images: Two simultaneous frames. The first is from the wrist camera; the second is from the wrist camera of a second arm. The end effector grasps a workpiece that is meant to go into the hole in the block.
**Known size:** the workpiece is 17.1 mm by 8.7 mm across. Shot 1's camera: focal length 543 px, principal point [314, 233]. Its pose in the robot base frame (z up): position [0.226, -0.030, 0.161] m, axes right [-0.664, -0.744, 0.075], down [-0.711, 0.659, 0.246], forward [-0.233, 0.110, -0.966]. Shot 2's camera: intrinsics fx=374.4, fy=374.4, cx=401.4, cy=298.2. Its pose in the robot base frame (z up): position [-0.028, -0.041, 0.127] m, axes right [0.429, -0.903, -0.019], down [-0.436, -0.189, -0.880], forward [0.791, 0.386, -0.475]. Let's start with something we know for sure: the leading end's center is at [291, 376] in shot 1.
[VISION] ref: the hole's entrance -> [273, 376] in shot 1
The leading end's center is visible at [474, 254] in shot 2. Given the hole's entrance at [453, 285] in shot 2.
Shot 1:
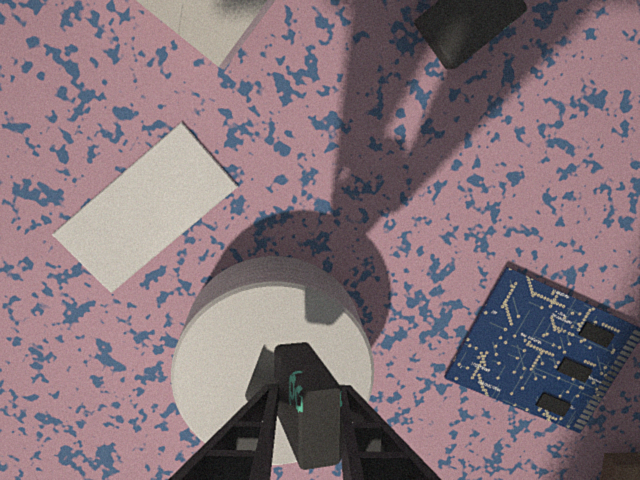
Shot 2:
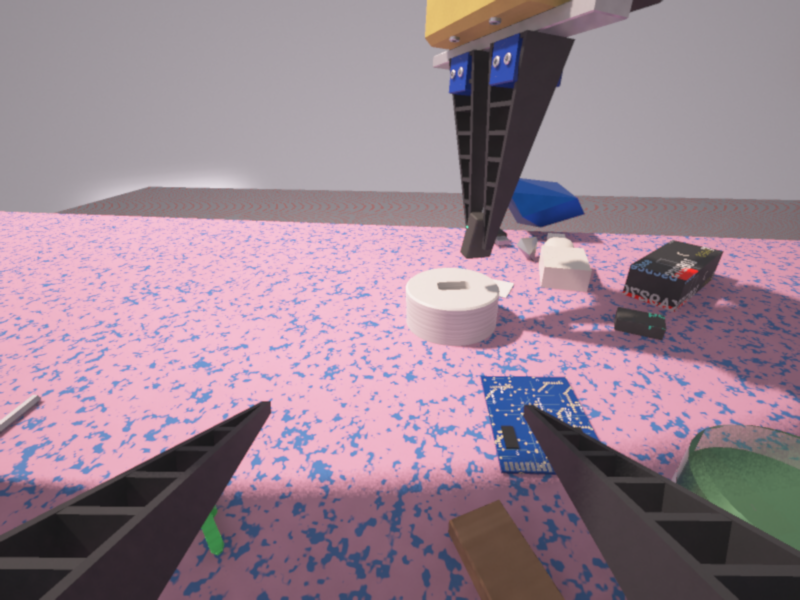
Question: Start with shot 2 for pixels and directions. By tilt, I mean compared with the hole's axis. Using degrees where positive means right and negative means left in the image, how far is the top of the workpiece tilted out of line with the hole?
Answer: 10.4°
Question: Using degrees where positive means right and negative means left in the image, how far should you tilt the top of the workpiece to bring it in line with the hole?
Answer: -10.4°
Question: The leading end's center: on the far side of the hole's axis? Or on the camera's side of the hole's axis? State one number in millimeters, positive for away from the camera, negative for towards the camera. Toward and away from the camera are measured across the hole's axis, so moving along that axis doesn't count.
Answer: 2.0
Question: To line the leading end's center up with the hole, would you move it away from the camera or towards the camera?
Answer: towards
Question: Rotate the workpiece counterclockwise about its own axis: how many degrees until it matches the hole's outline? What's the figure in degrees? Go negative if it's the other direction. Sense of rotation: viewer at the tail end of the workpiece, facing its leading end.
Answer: -19.2
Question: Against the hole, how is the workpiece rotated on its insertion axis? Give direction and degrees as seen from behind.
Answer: Anticlockwise 19.2°
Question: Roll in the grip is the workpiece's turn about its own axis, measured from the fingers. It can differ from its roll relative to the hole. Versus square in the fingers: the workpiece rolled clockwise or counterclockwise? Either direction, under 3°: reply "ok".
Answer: ok
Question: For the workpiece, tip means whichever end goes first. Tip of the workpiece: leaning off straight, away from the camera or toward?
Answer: Away
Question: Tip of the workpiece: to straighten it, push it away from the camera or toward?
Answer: Toward
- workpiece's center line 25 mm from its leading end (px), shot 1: [321, 428]
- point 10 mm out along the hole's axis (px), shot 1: [273, 395]
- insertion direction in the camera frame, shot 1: [-0.07, -0.25, 0.97]
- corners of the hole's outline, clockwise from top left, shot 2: [436, 282], [468, 280], [471, 289], [438, 290]
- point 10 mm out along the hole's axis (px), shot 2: [454, 270]
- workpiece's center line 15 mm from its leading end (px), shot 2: [481, 231]
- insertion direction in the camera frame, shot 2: [0.02, 0.88, 0.47]
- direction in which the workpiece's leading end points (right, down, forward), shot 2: [-0.14, 0.79, 0.59]
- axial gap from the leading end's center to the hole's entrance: 19.8 mm
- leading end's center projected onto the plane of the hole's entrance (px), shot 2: [472, 285]
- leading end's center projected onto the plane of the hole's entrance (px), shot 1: [289, 340]
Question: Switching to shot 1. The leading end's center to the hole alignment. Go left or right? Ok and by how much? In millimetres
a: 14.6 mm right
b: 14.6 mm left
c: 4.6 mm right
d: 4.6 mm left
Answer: d
